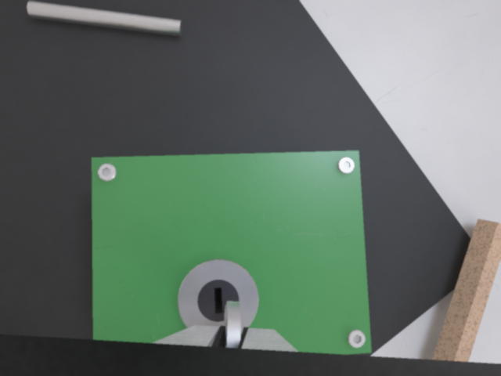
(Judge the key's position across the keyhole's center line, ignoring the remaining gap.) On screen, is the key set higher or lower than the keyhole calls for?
lower
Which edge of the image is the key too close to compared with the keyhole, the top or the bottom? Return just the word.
bottom
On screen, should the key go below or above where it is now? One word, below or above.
above
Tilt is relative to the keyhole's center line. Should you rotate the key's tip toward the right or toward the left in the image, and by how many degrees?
Toward the right, 2°
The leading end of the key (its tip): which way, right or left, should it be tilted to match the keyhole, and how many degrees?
Right, 2°
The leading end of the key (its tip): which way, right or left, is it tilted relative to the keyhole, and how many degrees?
Left, 2°
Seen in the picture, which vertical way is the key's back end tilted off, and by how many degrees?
Up, 3°
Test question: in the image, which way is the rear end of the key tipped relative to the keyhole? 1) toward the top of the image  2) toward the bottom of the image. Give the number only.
1
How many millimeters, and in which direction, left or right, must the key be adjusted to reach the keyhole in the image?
3.1 mm, left
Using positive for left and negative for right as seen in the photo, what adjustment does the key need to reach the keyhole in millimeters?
+3.1 mm
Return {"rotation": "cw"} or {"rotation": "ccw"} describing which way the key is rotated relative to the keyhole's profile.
{"rotation": "cw"}
